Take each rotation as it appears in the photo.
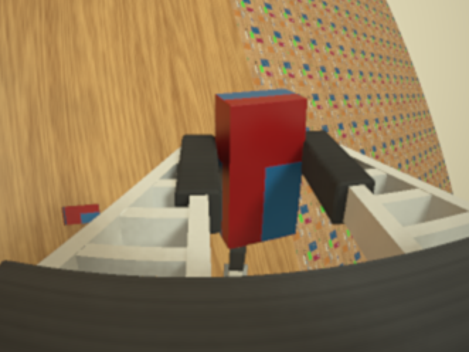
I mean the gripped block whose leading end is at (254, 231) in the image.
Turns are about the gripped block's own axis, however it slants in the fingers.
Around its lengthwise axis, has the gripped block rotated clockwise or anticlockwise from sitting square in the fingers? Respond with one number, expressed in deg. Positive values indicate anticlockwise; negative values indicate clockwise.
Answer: 15
